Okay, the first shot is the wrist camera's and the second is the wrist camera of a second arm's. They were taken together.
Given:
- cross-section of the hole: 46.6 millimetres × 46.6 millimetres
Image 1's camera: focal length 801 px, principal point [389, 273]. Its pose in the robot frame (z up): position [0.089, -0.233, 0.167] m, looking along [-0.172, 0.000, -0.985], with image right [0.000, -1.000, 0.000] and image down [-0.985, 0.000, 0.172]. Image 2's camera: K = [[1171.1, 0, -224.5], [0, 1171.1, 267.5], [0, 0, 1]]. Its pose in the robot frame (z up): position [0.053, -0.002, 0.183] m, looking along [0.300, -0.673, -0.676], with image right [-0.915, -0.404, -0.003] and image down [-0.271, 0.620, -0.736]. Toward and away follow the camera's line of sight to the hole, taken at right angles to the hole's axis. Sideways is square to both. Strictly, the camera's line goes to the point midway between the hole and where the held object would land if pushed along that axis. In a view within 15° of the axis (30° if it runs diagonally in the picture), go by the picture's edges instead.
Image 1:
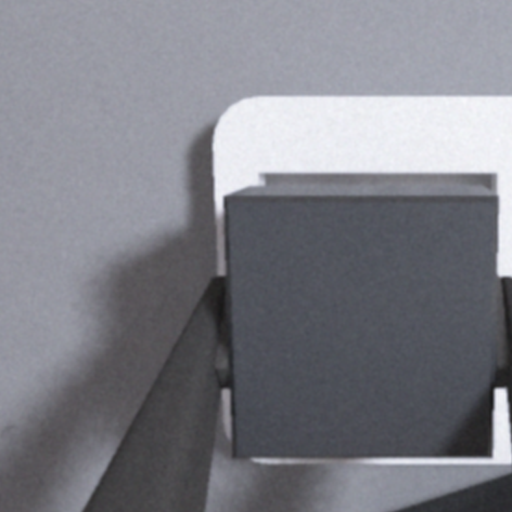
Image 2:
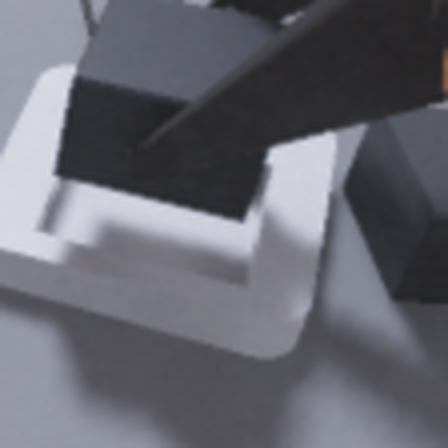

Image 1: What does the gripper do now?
It's lined up and straight, so guide it straight in.
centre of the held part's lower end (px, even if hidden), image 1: [366, 297]
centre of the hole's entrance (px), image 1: [378, 290]
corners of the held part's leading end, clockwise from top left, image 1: [257, 190], [474, 190], [471, 399], [263, 399]
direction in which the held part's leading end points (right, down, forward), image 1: [0.00, -0.17, 0.99]
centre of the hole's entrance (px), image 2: [157, 197]
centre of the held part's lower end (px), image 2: [162, 150]
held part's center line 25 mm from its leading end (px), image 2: [188, 53]
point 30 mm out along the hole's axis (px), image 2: [188, 88]
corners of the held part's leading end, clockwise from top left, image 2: [95, 86], [262, 124], [239, 223], [56, 177]
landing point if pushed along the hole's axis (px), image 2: [148, 199]
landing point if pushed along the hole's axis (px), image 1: [368, 282]
